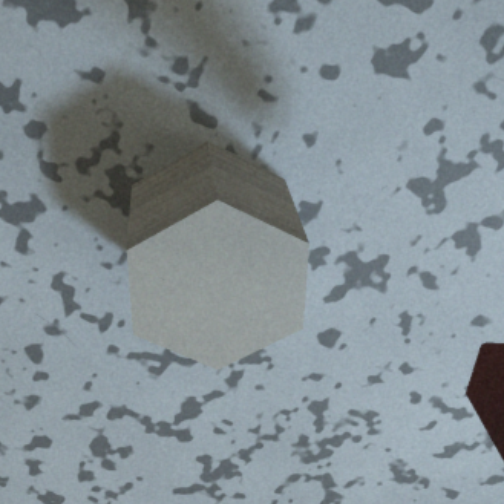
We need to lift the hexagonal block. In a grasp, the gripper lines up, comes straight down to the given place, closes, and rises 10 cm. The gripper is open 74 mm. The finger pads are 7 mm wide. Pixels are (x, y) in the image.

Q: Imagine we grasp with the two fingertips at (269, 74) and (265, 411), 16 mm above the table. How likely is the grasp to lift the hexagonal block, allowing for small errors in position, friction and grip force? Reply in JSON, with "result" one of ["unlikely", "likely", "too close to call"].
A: {"result": "too close to call"}
